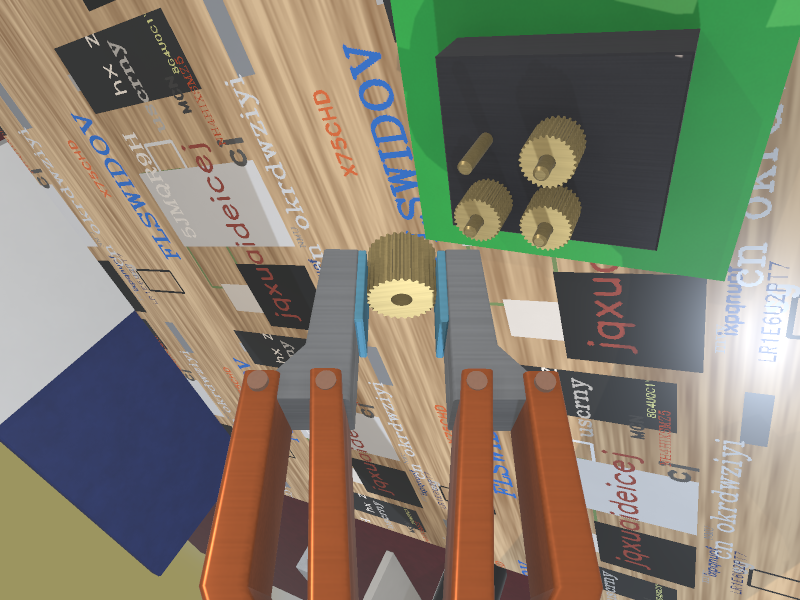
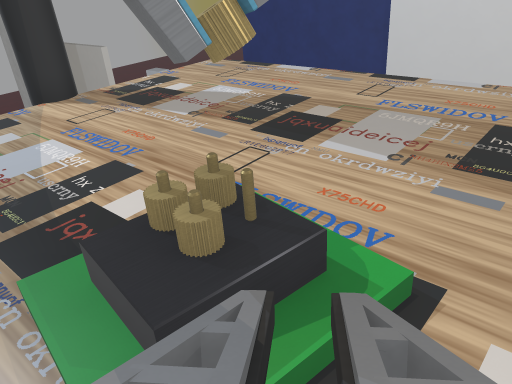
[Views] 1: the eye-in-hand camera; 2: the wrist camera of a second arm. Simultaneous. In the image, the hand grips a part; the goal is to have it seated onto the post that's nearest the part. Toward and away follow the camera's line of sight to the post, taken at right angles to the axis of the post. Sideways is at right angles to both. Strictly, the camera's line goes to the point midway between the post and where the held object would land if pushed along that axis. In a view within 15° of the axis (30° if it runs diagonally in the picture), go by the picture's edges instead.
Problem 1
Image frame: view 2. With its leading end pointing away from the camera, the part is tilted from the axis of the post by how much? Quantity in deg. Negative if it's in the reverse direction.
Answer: 1

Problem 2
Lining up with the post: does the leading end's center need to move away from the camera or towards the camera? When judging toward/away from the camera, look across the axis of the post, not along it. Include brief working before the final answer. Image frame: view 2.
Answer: View 2: leading end at (234, 47), post at (246, 169)
View 1: leading end at (401, 253), post at (463, 169)
Let g be the gap along the axis, d the offset away from view 2's camera, and s the offset to the right in view 2
s ≈ -0.5 mm
In view 2 it looks 46.1 mm out along the axis: 0.91 g + 0.42 d = 46.1
In view 1 it looks 29.5 mm out along the axis: 0.57 g + 0.82 d + 0.02 s = 29.5
Solving: g = 50.1 mm, d = 1.1 mm
=> Towards
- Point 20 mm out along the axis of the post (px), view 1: (441, 198)
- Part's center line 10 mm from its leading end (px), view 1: (401, 281)
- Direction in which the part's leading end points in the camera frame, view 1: [0.00, -0.83, 0.56]
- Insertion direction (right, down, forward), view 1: [0.43, -0.63, 0.64]
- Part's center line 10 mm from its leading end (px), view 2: (219, 23)
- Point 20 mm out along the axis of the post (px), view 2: (242, 125)
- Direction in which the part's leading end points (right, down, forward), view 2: [0.53, 0.73, 0.43]
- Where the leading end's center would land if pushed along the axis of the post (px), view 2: (245, 168)
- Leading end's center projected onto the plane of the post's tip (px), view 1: (463, 171)

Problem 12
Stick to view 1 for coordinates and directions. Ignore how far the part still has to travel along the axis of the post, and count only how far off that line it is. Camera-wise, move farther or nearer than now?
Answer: Nearer

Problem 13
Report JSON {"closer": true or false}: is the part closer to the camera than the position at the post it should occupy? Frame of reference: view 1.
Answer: {"closer": false}
